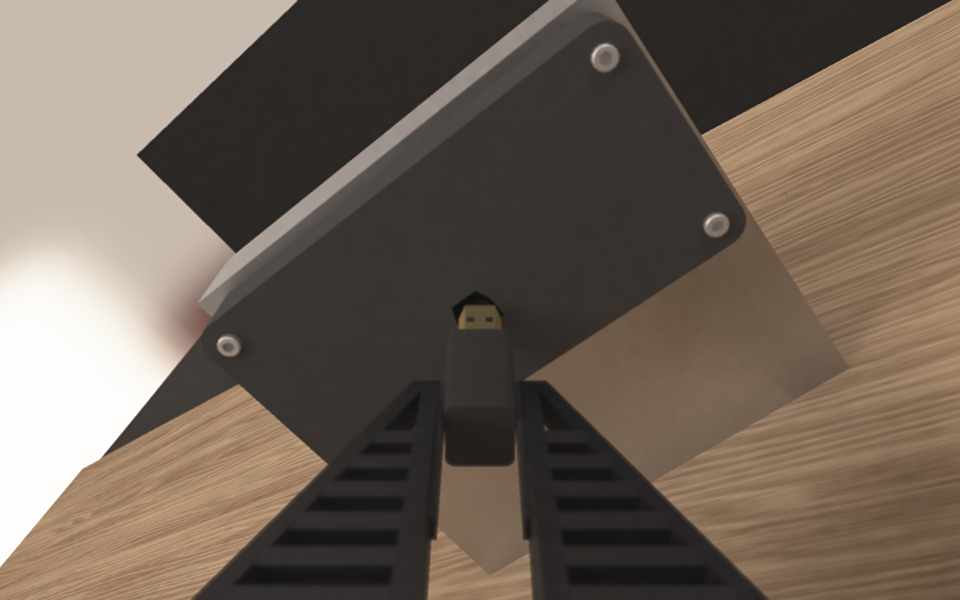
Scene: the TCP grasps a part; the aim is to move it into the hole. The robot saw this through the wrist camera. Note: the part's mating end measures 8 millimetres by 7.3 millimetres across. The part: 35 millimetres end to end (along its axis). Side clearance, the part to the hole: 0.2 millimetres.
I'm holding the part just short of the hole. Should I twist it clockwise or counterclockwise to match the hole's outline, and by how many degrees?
Counterclockwise, 38 degrees.
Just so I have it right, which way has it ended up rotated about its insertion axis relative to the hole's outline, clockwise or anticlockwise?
Clockwise
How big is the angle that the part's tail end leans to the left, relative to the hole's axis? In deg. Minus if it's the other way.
1
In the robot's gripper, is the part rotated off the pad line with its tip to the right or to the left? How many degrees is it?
0°
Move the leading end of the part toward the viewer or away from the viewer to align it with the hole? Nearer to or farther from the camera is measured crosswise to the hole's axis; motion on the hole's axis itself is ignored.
toward
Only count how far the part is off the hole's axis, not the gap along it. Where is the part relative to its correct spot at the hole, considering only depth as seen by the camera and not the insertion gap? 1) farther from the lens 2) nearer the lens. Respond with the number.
1
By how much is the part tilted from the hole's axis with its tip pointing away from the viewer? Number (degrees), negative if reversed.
-2
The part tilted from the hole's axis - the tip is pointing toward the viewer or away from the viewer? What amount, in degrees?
toward, 2°
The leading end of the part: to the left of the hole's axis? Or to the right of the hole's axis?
right
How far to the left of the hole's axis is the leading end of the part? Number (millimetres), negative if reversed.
-1
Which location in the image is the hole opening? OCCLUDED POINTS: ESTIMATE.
[475, 313]
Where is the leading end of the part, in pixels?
[480, 321]
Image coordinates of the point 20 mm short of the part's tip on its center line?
[480, 380]
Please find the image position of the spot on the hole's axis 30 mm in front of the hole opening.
[479, 401]
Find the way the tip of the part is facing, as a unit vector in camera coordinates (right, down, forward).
[0.00, -0.47, 0.88]
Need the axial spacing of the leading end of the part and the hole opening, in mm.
2 mm
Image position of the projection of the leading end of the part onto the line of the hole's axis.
[475, 317]
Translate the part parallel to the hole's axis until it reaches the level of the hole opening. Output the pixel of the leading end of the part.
[479, 317]
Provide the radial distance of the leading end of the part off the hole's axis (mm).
1 mm
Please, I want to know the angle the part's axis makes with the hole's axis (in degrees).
2°
